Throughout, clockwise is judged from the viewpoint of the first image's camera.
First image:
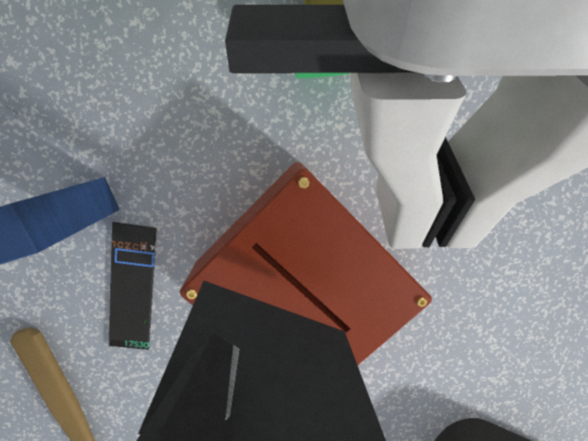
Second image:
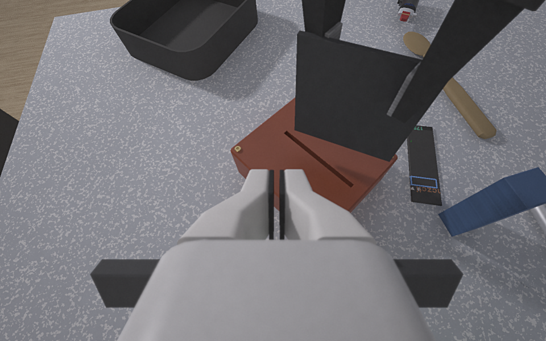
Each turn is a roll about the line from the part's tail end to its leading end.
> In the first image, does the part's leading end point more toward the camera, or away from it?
away

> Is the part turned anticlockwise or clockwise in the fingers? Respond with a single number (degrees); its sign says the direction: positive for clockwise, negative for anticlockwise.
-18
